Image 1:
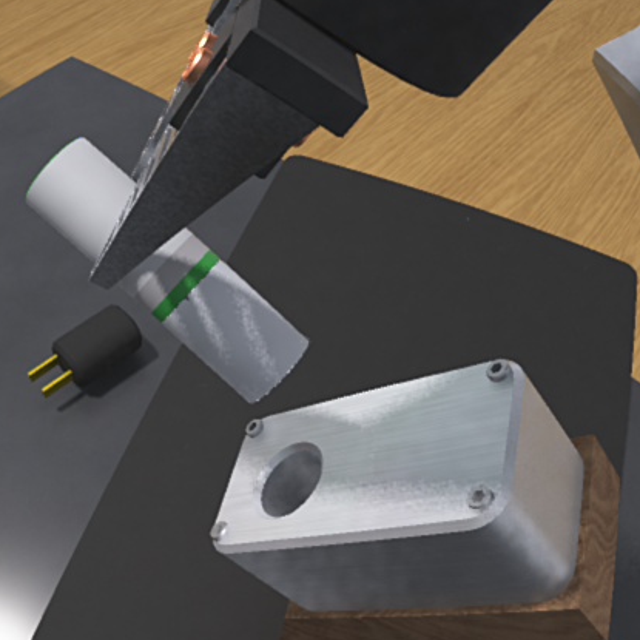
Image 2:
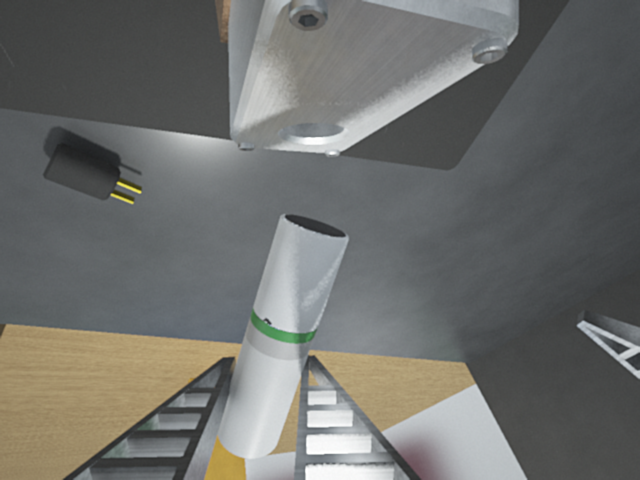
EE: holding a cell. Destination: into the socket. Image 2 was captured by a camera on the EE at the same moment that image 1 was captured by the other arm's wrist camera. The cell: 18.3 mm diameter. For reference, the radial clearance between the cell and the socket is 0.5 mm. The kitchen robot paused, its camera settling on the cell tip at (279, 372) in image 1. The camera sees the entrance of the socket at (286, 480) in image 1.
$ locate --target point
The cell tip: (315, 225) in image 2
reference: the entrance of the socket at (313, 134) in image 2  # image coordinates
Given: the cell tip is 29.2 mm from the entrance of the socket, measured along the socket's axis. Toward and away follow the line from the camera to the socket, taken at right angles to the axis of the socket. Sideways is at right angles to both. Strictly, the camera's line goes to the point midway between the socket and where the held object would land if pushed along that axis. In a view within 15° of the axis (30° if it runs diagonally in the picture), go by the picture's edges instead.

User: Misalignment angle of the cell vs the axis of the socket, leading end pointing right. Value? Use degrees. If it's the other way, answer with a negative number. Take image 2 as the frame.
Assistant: +19

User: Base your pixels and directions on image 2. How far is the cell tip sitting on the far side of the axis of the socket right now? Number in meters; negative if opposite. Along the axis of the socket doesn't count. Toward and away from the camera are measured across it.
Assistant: -0.0212

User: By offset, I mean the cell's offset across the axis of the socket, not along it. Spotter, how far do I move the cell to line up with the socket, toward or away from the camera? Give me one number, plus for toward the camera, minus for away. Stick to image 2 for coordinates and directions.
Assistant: -21.2 mm

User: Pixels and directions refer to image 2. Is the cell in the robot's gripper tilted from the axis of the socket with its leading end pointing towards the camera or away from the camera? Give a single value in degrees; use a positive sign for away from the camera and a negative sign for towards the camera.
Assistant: -12

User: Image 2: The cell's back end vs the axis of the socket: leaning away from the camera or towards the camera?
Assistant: Away
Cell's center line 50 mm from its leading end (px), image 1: (106, 215)
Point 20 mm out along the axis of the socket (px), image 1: (233, 436)
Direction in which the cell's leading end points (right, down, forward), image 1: [0.73, 0.65, 0.22]
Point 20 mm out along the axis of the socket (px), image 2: (314, 197)
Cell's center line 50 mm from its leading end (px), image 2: (262, 389)
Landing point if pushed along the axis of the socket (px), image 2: (313, 109)
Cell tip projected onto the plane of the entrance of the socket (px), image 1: (357, 445)
